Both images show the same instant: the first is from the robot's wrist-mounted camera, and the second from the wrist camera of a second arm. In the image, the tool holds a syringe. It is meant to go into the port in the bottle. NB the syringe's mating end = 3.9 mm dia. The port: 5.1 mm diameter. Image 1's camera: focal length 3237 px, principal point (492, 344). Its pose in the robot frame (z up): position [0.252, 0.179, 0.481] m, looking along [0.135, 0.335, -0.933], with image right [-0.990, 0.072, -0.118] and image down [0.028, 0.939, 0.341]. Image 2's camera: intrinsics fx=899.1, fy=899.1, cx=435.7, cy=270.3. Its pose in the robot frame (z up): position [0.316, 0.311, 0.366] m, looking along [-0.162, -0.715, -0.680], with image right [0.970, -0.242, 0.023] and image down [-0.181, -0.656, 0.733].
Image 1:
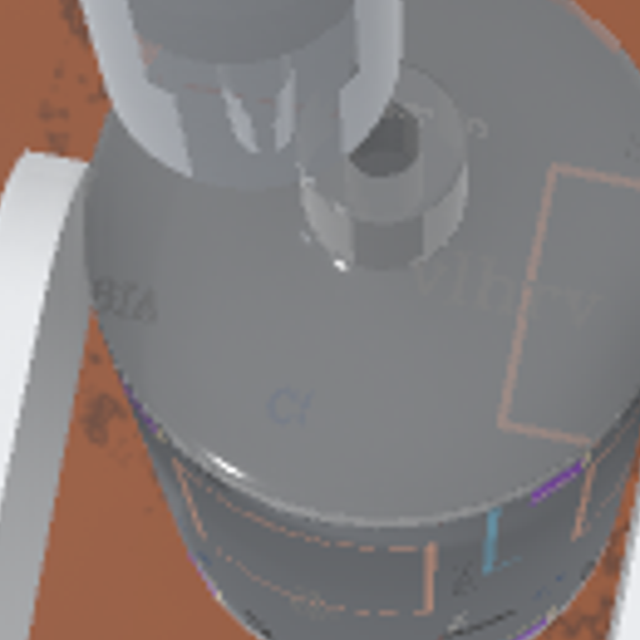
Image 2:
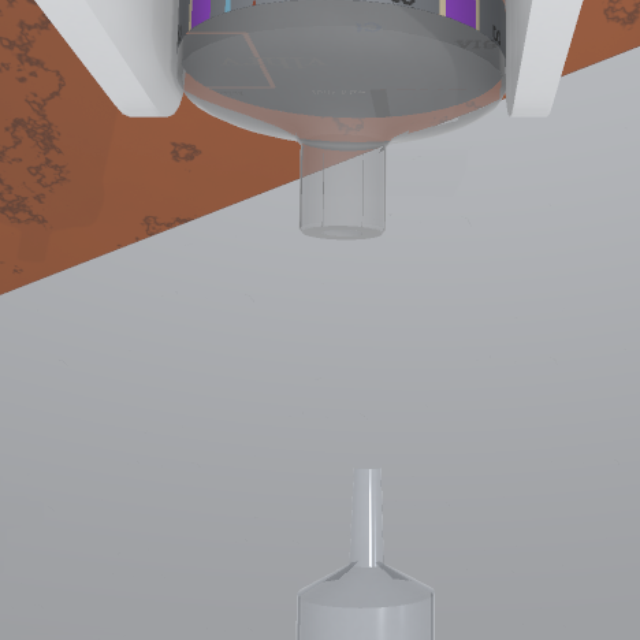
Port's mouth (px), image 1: (382, 138)
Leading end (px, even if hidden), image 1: (263, 128)
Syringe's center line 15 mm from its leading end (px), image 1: (249, 35)
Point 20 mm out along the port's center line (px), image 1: (377, 32)
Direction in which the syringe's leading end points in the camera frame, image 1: [-0.02, 0.25, 0.97]
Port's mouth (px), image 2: (342, 233)
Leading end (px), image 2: (367, 468)
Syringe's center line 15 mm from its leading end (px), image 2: (366, 606)
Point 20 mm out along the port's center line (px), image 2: (340, 391)
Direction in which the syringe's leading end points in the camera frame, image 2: [0.00, -0.99, 0.13]
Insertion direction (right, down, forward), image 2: [0.00, -0.99, 0.13]
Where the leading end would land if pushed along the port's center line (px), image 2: (370, 218)
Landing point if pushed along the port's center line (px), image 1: (286, 268)
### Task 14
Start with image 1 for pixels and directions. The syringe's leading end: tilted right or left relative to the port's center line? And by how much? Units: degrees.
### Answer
0°
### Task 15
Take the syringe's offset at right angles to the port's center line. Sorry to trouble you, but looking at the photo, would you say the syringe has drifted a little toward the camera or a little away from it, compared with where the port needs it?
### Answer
toward
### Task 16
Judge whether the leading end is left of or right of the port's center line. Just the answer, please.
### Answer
Left
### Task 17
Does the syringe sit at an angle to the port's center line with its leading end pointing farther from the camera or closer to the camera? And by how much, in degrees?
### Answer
0°
